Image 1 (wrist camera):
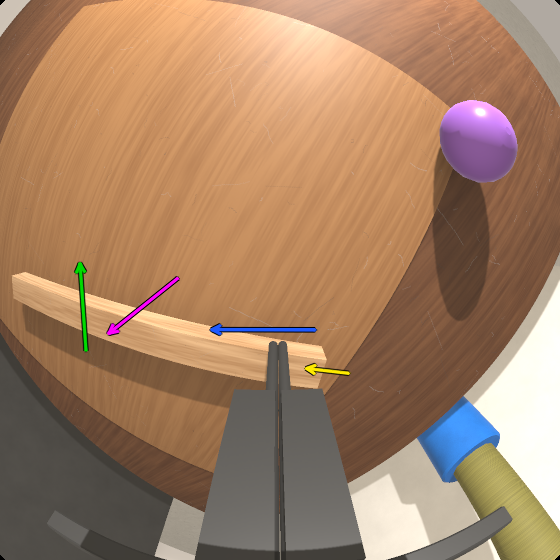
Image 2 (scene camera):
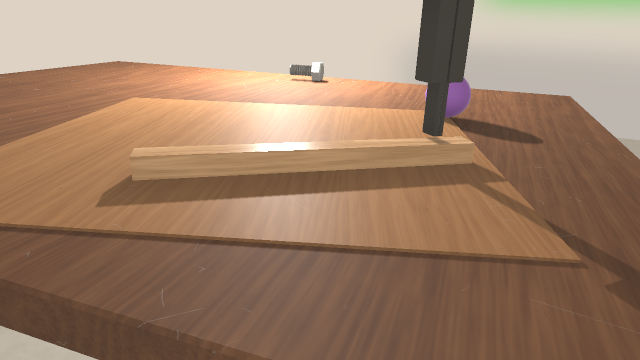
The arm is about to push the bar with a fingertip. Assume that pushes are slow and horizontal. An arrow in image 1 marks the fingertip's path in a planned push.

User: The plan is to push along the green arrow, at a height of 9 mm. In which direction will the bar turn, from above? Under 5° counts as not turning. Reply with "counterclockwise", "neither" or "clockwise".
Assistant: clockwise
